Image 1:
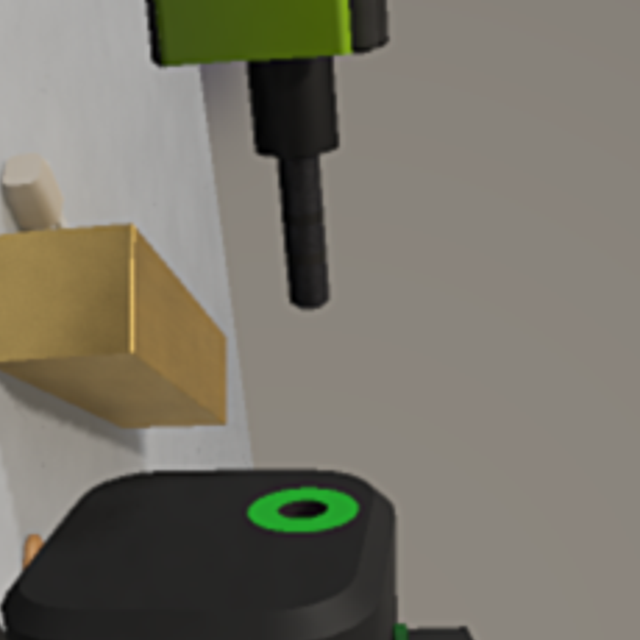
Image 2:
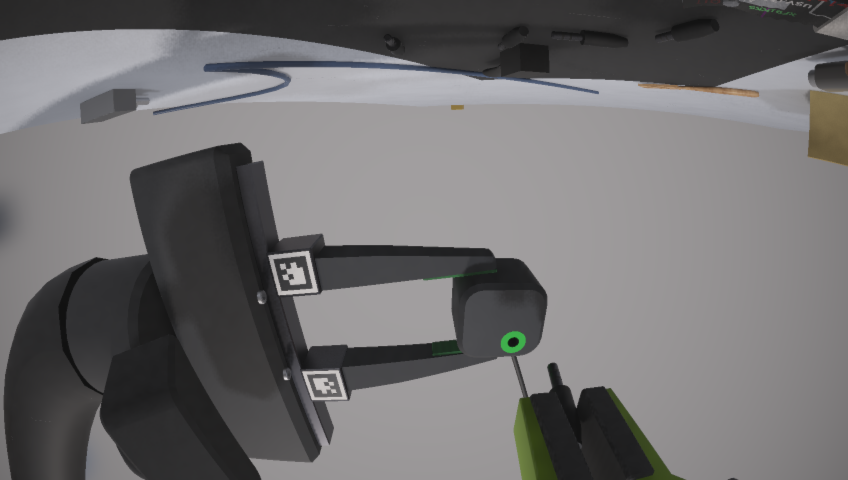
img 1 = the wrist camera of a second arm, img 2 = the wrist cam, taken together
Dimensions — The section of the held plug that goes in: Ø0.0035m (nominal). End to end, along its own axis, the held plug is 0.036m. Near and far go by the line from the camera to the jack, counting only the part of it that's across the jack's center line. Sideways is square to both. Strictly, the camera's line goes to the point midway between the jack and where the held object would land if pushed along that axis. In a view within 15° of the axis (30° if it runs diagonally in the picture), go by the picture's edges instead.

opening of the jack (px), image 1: [303, 509]
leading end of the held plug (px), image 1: [310, 304]
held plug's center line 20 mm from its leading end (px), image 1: [291, 77]
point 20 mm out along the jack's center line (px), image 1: [288, 271]
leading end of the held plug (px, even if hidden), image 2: [552, 365]
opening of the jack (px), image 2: [513, 342]
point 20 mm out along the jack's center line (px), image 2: [527, 377]
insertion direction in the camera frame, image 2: [-0.02, -0.30, 0.95]
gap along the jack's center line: 15.1 mm
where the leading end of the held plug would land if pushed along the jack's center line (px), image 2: [539, 341]
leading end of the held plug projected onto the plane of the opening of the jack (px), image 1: [318, 467]
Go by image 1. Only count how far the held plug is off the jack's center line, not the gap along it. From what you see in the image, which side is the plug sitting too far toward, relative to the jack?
The right
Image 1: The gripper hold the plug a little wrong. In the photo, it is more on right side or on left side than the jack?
Right side
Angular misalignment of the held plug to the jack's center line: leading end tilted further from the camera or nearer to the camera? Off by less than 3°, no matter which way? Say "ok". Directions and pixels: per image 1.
further
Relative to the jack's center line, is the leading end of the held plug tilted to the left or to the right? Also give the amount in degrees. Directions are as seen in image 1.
right, 1°
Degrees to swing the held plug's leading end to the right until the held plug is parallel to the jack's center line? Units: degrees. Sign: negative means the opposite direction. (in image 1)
-1
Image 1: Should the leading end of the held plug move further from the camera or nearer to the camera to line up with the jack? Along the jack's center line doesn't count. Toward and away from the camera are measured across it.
nearer
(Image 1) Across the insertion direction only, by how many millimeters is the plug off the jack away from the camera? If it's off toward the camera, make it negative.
+9.5 mm
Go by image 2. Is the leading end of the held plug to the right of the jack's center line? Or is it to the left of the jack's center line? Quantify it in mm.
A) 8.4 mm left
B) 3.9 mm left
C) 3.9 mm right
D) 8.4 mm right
D
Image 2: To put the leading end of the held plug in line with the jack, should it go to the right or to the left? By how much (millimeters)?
left, 8.4 mm
